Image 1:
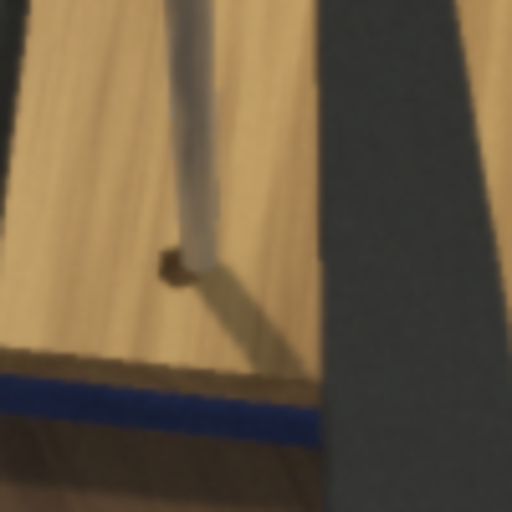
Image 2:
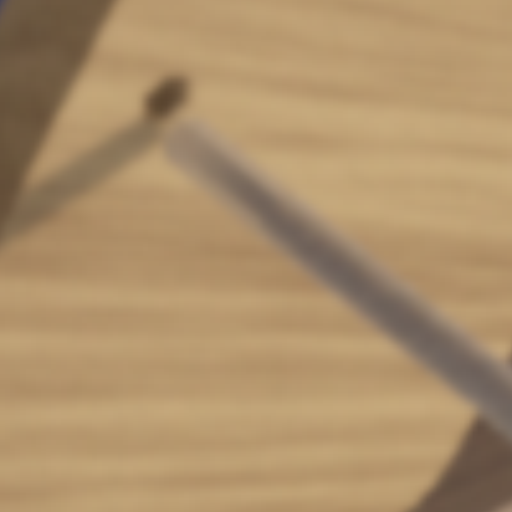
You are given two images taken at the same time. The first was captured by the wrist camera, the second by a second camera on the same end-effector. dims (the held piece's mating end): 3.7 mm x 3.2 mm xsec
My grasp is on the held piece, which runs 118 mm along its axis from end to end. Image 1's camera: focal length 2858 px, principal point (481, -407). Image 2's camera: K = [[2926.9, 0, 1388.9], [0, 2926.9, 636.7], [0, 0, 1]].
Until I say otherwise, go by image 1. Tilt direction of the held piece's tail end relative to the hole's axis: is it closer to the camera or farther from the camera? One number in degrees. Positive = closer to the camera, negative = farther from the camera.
0

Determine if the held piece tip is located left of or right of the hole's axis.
right

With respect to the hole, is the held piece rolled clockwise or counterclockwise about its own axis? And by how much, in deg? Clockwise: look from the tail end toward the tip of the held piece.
Hard to tell from this view: probably between 12° clockwise and 16° counterclockwise. A closer look or another angle would help.
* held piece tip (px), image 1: (200, 256)
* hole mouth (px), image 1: (180, 267)
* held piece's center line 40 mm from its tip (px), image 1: (191, 75)
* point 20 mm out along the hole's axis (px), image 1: (174, 184)
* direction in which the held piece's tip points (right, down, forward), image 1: [-0.07, 0.54, 0.84]
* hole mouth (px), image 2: (167, 100)
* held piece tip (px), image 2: (180, 137)
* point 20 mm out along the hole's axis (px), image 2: (373, 266)
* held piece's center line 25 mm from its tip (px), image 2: (438, 345)
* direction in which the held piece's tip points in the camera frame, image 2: [-0.78, -0.59, 0.21]
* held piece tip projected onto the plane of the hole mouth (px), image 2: (163, 122)
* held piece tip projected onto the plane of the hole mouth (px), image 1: (200, 262)
